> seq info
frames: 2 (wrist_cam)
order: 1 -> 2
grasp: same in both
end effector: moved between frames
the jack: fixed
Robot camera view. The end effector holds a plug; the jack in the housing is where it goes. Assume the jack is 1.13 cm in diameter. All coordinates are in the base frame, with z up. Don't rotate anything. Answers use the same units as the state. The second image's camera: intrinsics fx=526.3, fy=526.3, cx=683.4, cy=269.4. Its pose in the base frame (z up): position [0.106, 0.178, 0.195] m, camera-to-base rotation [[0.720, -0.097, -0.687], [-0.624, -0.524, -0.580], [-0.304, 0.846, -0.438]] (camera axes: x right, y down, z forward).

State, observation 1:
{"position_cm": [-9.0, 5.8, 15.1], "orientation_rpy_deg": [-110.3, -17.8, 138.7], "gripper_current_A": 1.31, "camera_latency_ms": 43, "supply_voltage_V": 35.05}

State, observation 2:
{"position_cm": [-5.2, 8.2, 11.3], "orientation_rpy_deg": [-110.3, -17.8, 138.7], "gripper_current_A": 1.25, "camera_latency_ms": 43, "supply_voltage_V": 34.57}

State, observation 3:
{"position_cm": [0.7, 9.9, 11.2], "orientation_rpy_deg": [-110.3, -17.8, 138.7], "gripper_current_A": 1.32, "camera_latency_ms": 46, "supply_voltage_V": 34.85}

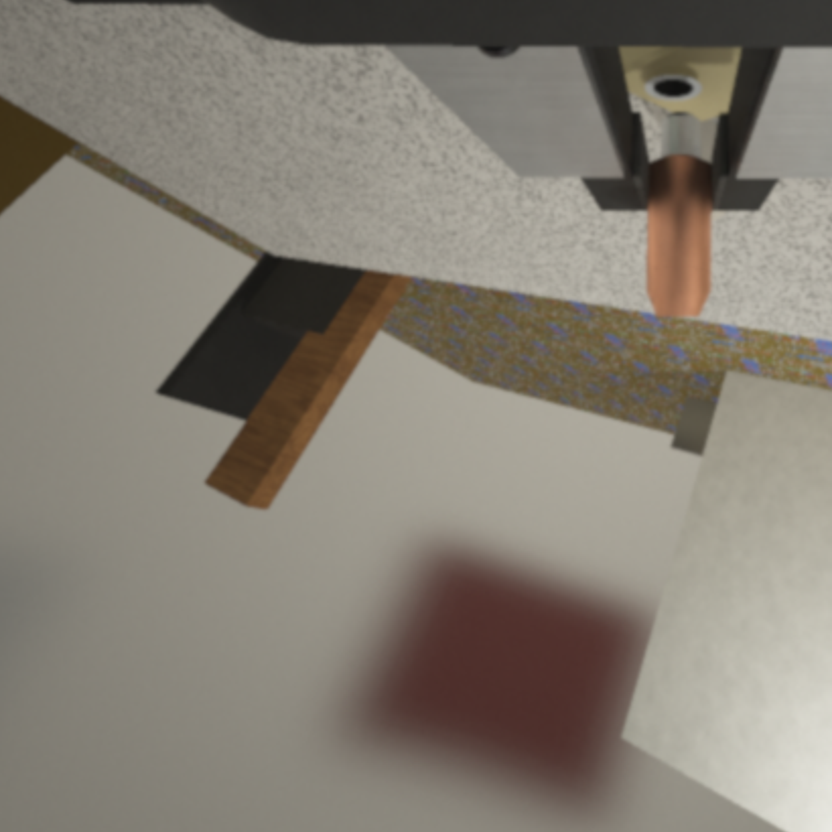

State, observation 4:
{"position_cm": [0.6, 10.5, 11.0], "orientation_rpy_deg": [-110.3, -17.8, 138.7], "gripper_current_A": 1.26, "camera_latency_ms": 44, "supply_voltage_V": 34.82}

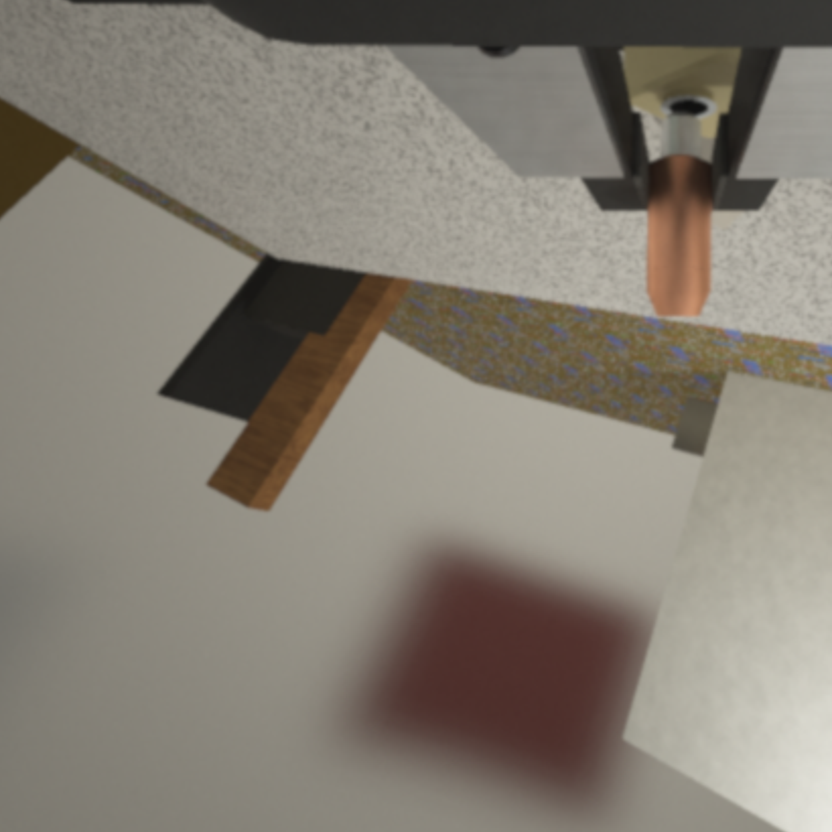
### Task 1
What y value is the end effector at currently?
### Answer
10.5 cm

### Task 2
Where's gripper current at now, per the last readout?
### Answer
1.26 A

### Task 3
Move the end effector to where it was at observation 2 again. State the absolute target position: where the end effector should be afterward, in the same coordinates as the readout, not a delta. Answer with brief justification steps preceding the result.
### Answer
Now at [0.6, 10.5, 11.0]
Move by [-5.8, -2.3, 0.3]
x: 0.6 - 5.8 = -5.2
y: 10.5 - 2.3 = 8.2
z: 11.0 + 0.3 = 11.3
=> [-5.2, 8.2, 11.3]
